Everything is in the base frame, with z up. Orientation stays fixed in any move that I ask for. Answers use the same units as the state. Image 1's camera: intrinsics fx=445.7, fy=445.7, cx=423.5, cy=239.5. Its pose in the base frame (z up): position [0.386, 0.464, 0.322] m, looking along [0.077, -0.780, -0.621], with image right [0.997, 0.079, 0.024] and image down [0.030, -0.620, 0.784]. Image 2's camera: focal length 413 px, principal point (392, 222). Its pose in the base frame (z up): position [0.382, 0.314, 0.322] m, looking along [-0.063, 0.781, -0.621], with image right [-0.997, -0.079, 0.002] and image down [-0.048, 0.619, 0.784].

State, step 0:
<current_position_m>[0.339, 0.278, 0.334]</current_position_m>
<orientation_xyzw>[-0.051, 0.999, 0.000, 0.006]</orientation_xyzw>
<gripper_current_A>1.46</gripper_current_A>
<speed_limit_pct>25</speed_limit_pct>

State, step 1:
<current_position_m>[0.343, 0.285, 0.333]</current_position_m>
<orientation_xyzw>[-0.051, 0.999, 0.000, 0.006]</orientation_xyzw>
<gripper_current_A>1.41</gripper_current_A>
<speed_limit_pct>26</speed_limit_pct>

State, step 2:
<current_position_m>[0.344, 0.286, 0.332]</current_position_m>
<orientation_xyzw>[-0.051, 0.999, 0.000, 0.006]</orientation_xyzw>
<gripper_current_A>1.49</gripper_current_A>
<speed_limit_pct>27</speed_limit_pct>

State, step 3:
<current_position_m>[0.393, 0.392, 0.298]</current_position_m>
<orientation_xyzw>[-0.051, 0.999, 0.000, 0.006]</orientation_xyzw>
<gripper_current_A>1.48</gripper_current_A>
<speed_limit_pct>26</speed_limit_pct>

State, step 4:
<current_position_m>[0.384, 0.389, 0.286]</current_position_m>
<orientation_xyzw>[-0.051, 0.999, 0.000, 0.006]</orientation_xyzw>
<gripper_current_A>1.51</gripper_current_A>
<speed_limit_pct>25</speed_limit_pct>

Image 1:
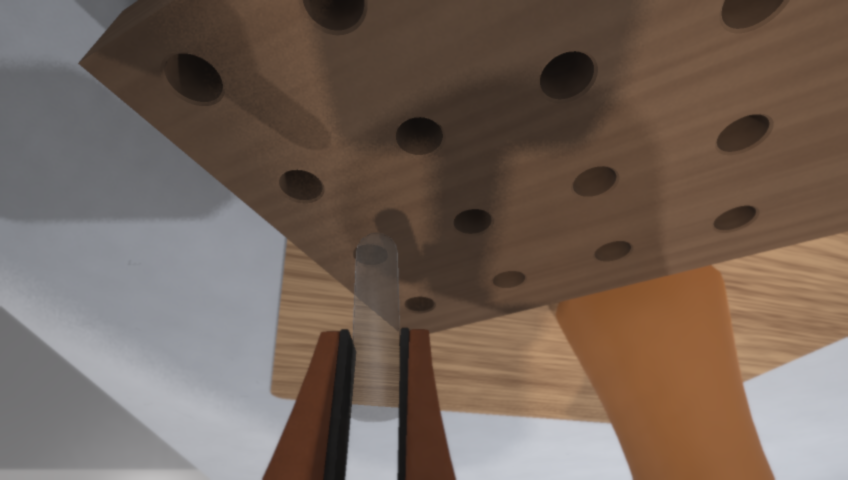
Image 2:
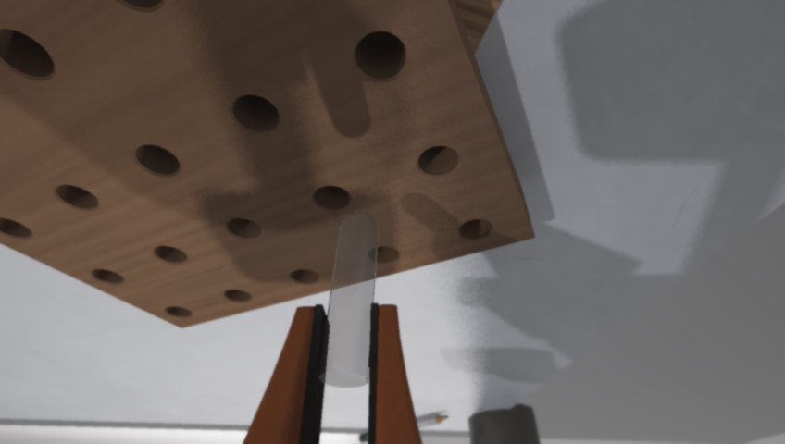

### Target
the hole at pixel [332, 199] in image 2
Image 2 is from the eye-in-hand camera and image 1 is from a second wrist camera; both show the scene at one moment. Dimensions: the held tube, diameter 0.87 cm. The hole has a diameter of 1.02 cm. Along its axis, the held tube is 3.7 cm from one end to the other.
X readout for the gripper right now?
0.384 m

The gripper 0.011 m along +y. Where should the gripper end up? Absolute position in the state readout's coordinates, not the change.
[0.384, 0.400, 0.286]

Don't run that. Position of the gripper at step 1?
[0.343, 0.285, 0.333]

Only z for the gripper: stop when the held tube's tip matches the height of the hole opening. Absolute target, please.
[0.384, 0.389, 0.269]
